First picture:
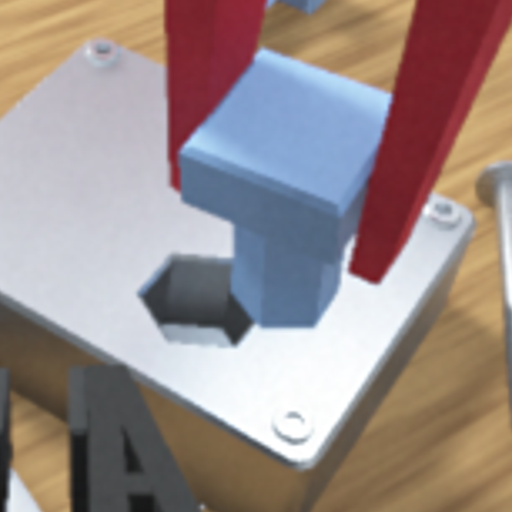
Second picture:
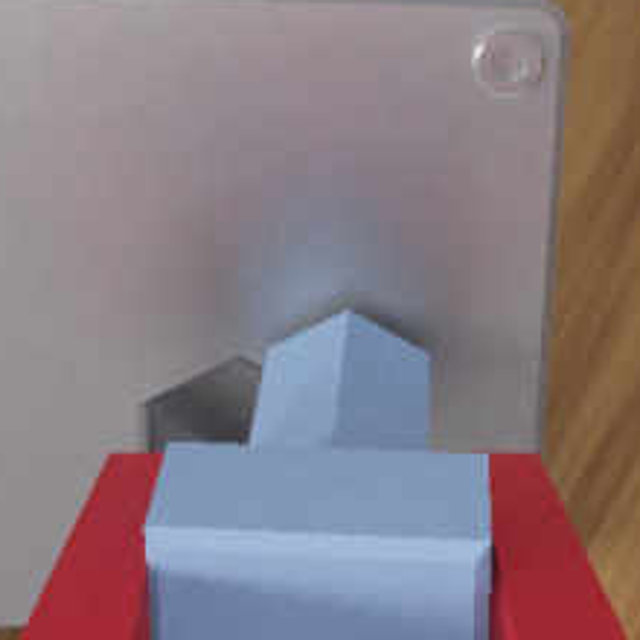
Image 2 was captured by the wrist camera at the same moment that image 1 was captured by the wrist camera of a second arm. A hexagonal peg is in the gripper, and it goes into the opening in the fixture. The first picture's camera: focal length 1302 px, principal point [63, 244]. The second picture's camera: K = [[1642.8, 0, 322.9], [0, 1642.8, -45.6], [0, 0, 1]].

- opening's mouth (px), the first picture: [203, 299]
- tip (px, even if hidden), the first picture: [285, 293]
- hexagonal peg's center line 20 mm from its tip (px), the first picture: [292, 206]
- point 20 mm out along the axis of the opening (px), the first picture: [219, 209]
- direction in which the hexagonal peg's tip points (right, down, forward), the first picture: [0.08, 0.64, 0.76]
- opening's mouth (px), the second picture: [237, 461]
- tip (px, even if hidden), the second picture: [348, 389]
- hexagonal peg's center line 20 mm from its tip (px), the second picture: [333, 531]
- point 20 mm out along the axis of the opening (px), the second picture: [224, 590]
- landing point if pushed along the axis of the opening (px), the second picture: [348, 384]
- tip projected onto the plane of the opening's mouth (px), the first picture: [284, 297]
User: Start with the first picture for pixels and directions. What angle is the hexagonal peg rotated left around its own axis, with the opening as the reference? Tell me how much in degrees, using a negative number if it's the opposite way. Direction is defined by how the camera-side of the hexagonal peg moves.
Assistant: -2
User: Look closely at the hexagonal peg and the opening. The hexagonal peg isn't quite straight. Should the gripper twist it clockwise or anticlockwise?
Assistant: clockwise
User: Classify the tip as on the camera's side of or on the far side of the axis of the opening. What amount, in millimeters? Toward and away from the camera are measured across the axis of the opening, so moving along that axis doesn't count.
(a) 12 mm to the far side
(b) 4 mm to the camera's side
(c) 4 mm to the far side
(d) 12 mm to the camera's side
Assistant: c
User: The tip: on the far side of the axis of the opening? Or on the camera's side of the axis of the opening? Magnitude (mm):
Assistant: 4 mm to the far side
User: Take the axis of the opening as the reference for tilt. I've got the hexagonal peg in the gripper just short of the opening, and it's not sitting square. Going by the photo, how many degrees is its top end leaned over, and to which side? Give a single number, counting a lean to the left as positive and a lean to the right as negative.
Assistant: 6°
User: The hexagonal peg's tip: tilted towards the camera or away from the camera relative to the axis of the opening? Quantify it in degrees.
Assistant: 4° away
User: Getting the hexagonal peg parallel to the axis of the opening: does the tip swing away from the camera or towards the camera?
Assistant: towards
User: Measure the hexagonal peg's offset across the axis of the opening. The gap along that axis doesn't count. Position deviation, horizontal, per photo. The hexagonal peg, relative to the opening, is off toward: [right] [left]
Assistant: Right
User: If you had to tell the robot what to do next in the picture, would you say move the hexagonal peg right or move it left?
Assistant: I'd say move it left.
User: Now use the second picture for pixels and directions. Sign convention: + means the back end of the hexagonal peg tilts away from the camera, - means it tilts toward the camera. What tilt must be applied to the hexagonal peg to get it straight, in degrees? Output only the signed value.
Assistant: -6
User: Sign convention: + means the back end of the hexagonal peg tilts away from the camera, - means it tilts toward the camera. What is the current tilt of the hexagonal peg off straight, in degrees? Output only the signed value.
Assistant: +6
